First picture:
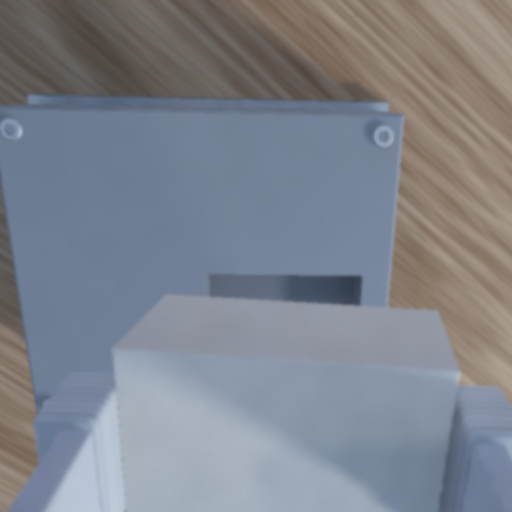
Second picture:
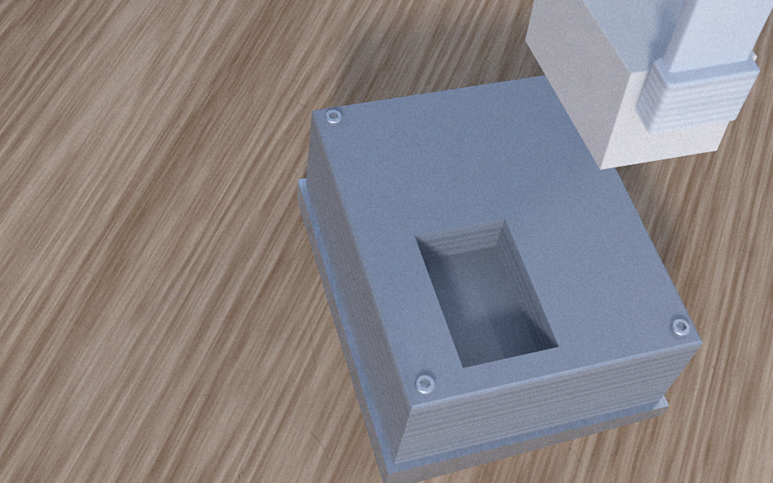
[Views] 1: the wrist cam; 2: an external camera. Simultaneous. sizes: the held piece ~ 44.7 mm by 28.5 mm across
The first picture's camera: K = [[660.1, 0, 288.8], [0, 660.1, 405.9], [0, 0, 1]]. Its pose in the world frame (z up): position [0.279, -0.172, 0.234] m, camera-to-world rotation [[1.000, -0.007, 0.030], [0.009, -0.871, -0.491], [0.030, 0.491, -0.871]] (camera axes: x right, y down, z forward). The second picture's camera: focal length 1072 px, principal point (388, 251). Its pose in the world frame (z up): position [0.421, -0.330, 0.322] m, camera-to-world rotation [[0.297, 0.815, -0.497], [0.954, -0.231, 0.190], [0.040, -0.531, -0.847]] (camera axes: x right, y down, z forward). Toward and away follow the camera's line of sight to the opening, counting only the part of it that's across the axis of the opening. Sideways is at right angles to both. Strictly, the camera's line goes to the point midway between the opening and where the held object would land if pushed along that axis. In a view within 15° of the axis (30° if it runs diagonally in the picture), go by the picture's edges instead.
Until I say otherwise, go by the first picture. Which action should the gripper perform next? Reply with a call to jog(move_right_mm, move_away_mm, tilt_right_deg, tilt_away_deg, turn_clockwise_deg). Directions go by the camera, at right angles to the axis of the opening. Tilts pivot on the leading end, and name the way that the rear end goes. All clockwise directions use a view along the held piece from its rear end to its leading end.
jog(-1.9, 16.0, 7, 1, -1)
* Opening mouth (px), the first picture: (283, 323)
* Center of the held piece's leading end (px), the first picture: (296, 382)
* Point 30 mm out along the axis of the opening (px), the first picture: (285, 360)
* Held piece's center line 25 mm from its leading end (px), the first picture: (280, 451)
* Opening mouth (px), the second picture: (484, 289)
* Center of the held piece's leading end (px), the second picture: (616, 93)
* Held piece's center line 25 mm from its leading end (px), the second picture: (644, 5)
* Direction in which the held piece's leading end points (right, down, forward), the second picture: [-0.08, 0.65, 0.76]
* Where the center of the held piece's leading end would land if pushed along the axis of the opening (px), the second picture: (535, 280)
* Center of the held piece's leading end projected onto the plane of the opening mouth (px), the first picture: (284, 269)
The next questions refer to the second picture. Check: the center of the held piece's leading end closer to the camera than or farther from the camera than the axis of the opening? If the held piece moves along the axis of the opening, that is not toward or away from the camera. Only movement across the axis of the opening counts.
Farther
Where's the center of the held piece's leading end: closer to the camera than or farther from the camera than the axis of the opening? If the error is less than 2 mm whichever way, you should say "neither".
Farther
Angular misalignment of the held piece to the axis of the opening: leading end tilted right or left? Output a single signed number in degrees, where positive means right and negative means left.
4.5
